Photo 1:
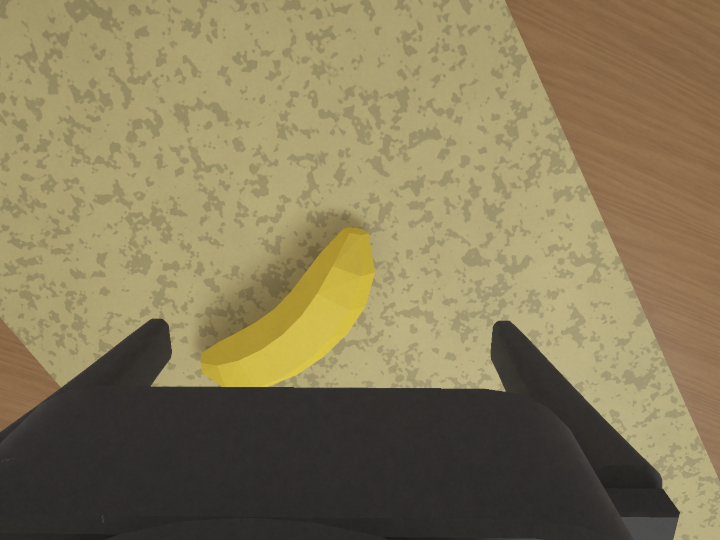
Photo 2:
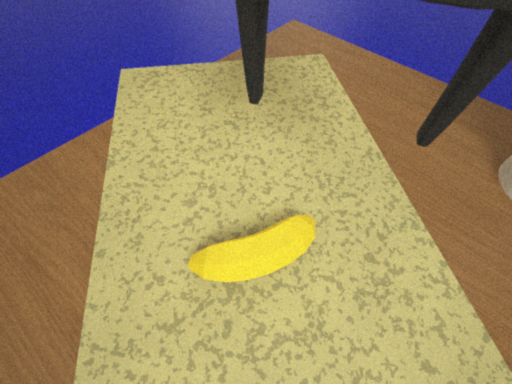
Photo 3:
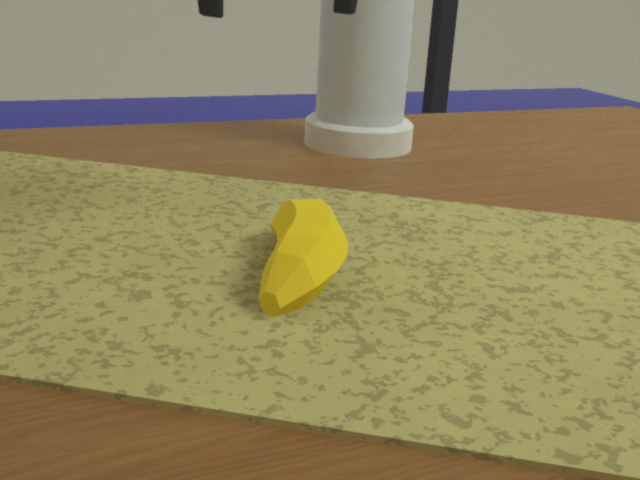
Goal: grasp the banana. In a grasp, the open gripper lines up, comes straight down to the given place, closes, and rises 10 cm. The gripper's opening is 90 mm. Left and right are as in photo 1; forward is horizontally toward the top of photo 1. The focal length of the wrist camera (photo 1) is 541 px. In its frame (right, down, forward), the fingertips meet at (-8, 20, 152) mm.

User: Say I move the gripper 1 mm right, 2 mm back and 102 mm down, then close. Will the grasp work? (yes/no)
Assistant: no
